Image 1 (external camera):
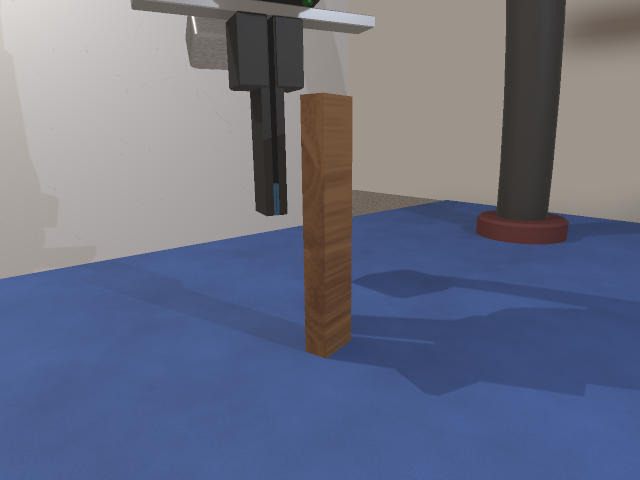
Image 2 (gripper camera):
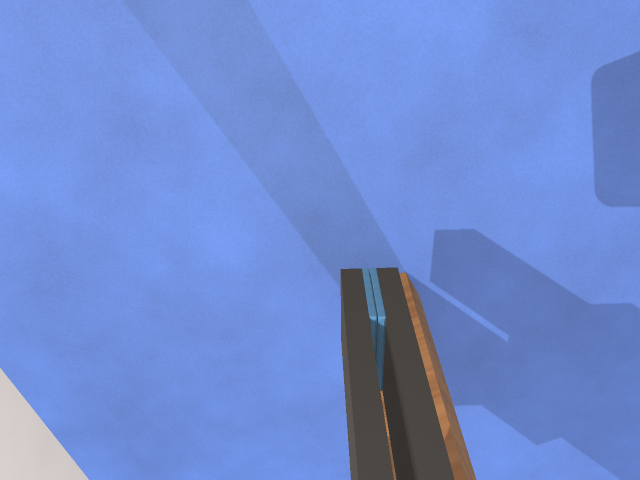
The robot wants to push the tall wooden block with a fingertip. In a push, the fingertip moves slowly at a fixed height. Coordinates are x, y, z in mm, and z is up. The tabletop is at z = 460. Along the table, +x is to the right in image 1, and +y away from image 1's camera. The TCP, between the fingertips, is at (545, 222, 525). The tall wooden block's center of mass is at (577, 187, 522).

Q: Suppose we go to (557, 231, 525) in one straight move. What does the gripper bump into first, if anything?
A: Nothing
